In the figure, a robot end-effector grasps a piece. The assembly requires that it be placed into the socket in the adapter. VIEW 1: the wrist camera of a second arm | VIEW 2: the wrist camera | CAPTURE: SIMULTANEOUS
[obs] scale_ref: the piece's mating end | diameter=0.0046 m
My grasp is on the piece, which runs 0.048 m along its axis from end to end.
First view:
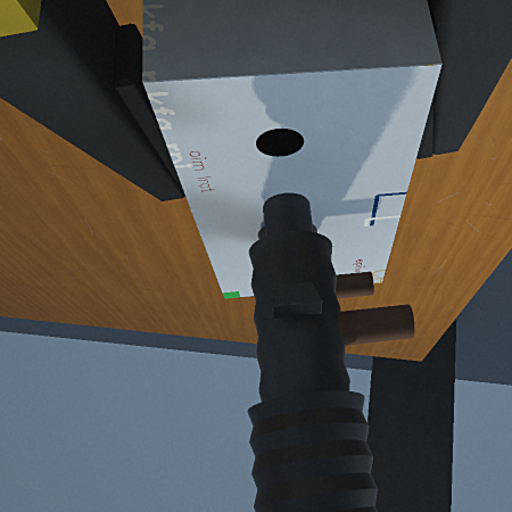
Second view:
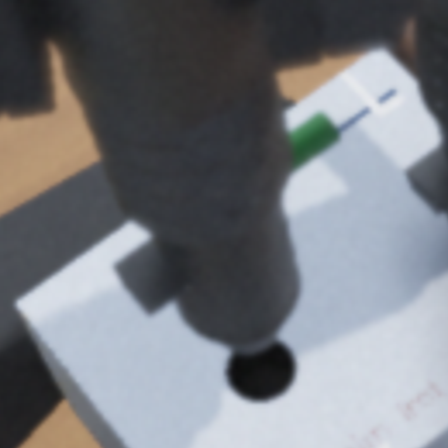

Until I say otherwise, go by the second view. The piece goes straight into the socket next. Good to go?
Yes. It's lined up and straight, so guide it straight in.
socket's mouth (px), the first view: (280, 143)
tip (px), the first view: (286, 204)
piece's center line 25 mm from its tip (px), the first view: (313, 468)
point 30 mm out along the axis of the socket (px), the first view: (310, 440)
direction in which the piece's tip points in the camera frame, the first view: [-0.13, -0.91, 0.39]
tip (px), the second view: (247, 322)
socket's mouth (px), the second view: (261, 369)
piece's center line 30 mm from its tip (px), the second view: (169, 55)
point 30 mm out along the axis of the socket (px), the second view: (192, 133)
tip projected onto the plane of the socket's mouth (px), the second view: (261, 369)
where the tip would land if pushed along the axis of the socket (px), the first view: (280, 143)
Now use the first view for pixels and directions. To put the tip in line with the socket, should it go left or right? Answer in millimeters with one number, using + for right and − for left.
0.0
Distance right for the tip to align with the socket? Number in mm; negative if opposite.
0.0
